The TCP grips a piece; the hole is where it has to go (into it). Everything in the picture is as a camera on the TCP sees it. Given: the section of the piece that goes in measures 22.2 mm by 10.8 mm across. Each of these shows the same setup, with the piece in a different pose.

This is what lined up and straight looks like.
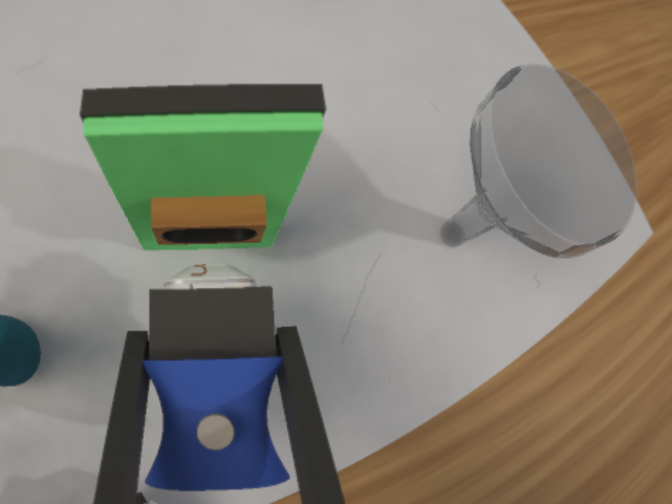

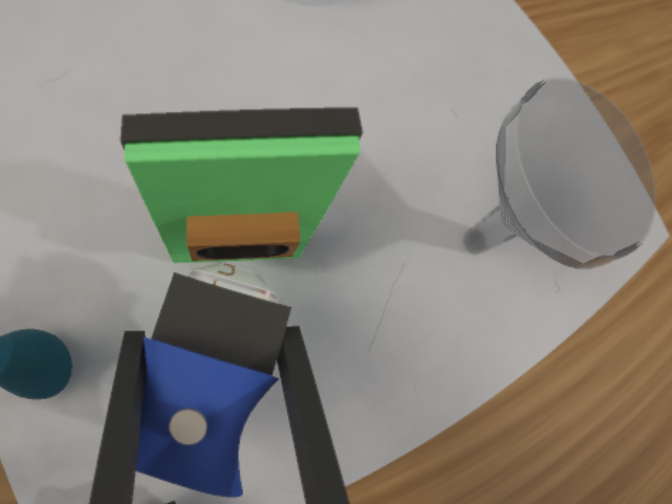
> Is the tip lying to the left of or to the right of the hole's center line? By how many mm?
1.2 mm left
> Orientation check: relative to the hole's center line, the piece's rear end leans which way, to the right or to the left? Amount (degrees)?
19° left
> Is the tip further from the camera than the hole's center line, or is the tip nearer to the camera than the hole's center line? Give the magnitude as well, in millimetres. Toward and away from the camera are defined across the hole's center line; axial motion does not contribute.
3.0 mm nearer
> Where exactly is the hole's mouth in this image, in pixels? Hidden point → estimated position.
[243, 252]
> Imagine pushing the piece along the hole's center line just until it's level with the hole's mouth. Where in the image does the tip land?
[238, 249]
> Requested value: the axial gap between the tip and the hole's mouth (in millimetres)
5.1
